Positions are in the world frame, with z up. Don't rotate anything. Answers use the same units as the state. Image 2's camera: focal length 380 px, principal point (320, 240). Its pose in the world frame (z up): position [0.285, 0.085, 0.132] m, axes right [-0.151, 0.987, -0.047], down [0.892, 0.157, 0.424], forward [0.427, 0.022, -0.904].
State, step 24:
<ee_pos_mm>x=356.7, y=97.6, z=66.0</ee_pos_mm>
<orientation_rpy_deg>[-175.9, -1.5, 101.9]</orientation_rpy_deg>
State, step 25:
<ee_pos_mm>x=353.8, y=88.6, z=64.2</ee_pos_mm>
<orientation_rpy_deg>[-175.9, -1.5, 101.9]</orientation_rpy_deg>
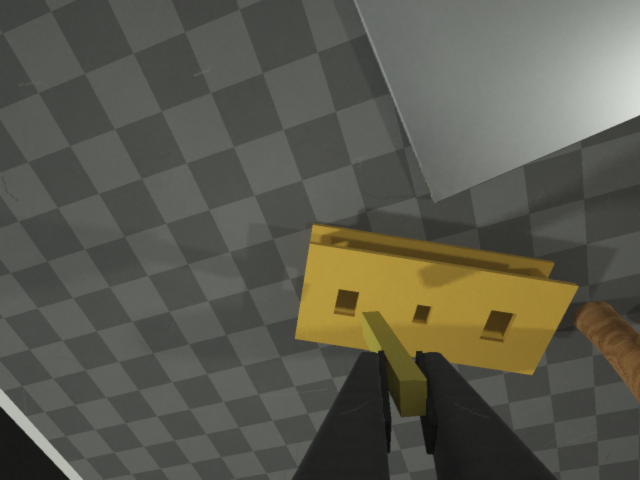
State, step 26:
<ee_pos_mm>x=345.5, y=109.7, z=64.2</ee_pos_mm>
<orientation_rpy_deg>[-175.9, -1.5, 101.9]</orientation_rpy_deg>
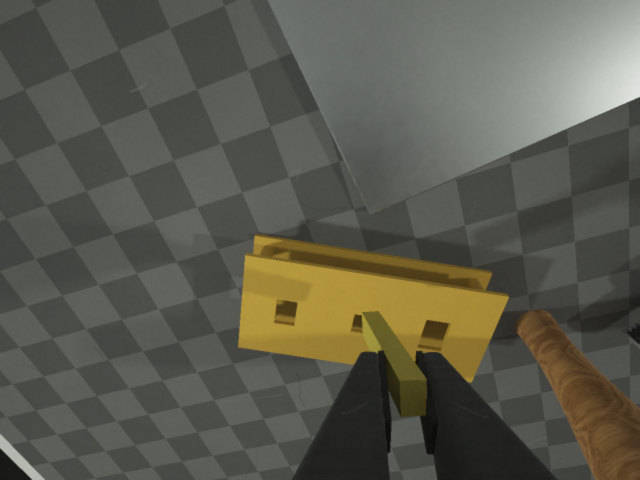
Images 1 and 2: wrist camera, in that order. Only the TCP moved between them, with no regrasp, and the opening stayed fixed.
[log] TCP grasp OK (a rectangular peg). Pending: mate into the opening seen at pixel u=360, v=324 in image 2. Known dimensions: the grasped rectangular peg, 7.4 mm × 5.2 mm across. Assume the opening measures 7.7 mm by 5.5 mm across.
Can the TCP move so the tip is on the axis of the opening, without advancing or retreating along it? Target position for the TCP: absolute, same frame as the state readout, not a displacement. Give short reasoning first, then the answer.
Now at x=345.5, y=109.7, z=64.2
Move by x=14.3, y=0.4, z=0.0
x: 345.5 + 14.3 = 359.8
y: 109.7 + 0.4 = 110.1
z: 64.2 + 0.0 = 64.2
Final answer: x=359.8, y=110.1, z=64.2
